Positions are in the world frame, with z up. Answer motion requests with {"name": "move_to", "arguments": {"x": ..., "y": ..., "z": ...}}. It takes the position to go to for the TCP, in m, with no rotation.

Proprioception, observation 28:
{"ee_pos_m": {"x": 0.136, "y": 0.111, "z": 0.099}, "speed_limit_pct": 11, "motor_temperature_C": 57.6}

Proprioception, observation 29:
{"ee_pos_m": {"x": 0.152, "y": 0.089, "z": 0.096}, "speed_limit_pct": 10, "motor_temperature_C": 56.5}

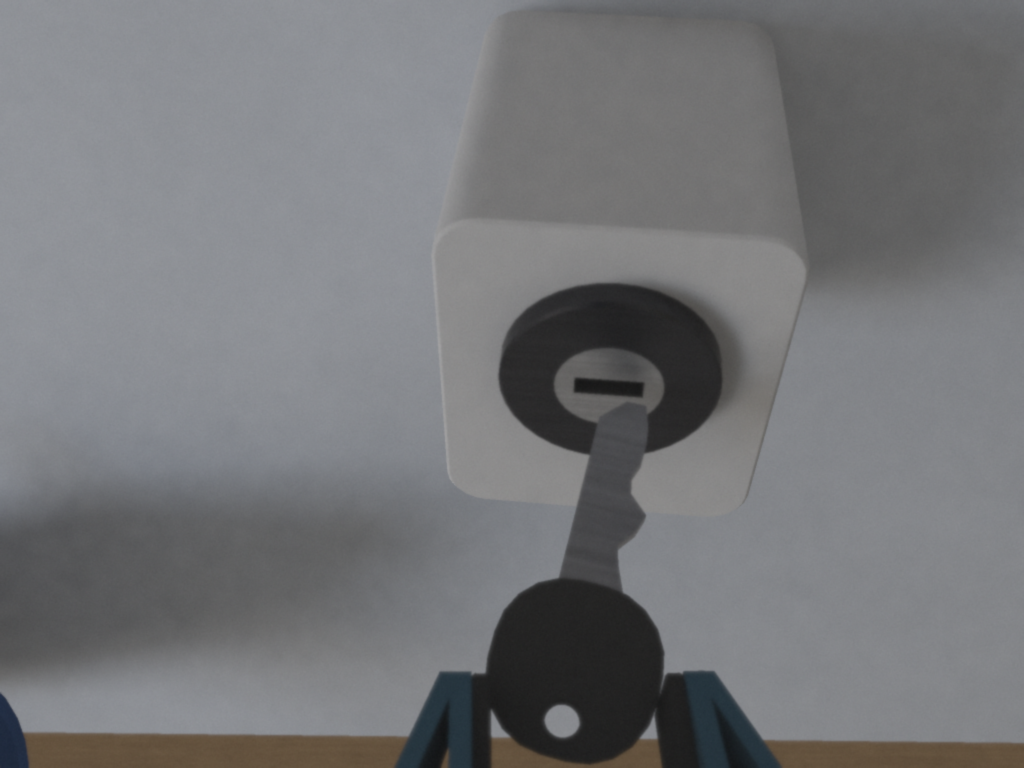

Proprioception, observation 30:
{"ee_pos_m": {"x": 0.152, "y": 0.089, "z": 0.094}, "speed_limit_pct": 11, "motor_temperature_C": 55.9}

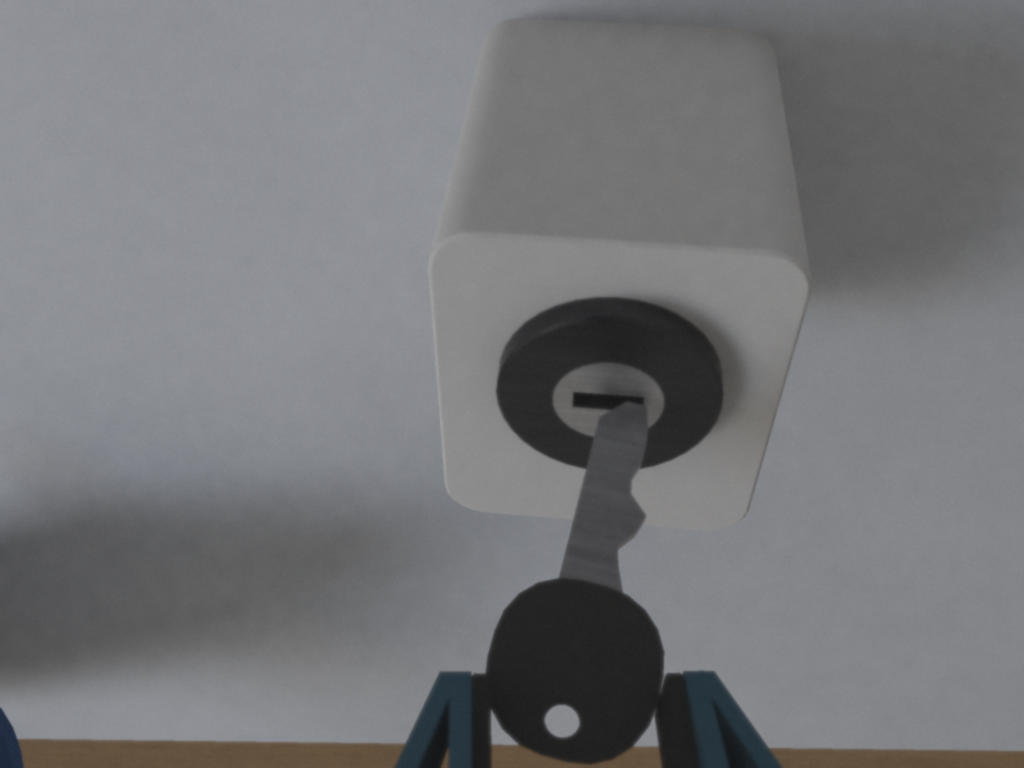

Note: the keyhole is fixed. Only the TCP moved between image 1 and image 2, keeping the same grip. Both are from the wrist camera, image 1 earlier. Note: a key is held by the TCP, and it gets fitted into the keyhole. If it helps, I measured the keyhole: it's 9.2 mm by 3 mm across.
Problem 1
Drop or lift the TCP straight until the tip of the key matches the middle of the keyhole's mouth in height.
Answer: {"name": "move_to", "arguments": {"x": 0.152, "y": 0.089, "z": 0.093}}
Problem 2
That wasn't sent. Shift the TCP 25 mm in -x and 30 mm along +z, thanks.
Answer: {"name": "move_to", "arguments": {"x": 0.127, "y": 0.089, "z": 0.124}}
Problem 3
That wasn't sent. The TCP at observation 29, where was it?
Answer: {"x": 0.152, "y": 0.089, "z": 0.096}
